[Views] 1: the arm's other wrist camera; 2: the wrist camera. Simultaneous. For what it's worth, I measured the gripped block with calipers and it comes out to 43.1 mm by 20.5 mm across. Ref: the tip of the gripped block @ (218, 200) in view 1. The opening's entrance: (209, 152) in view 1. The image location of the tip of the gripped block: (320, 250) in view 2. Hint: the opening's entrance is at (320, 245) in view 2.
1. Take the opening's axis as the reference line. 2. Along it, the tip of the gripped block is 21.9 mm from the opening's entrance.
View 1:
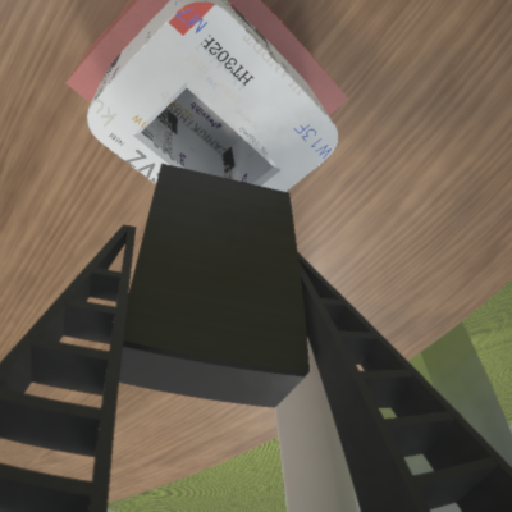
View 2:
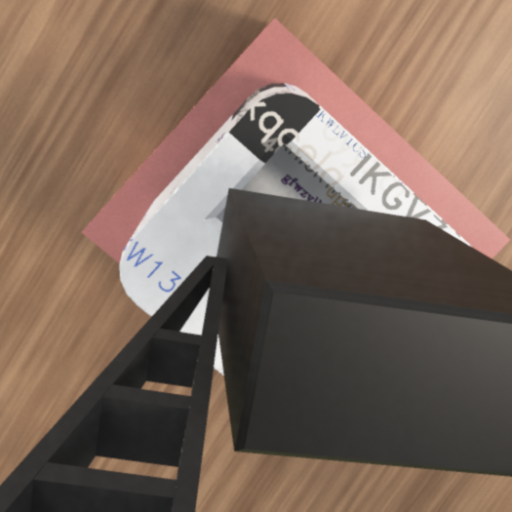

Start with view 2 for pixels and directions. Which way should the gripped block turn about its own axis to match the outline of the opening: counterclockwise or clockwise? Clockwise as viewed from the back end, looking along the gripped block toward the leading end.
Clockwise

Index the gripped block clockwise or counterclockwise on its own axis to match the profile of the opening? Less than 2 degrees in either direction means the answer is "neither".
Clockwise

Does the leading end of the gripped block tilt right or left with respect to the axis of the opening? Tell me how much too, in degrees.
Left, 6.1 degrees

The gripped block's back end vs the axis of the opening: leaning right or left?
Right

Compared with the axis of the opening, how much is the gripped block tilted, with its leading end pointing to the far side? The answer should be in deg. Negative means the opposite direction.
0.8

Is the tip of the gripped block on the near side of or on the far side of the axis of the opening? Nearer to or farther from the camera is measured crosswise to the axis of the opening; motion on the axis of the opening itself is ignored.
Near side
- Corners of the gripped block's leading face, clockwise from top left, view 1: (164, 164), (285, 192), (267, 231), (154, 206)
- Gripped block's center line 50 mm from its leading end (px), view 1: (210, 324)
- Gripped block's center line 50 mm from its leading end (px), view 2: (388, 337)
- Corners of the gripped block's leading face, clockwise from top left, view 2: (232, 192), (419, 222), (402, 304), (216, 279)
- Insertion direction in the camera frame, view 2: [-0.07, -0.17, 0.98]
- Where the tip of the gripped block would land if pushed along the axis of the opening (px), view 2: (311, 223)
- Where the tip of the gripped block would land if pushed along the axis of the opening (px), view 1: (215, 165)
